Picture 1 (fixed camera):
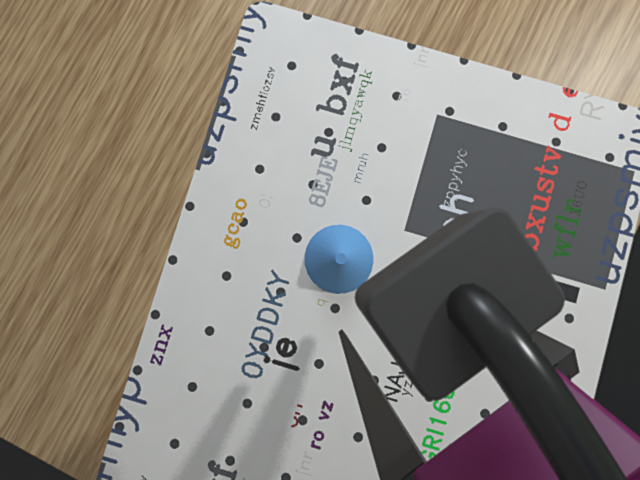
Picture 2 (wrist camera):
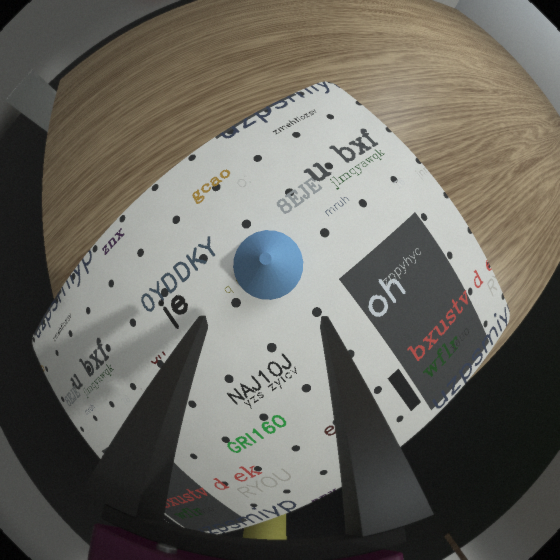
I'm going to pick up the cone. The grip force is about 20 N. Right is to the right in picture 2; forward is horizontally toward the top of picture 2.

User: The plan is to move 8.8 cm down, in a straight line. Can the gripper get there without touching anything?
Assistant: No

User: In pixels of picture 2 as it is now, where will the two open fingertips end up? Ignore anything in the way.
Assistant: [237, 310] and [304, 310]

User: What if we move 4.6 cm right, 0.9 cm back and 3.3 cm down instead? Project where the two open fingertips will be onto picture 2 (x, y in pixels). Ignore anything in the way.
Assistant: [289, 330] and [375, 327]

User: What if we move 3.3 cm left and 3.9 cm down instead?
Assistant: [181, 313] and [263, 315]
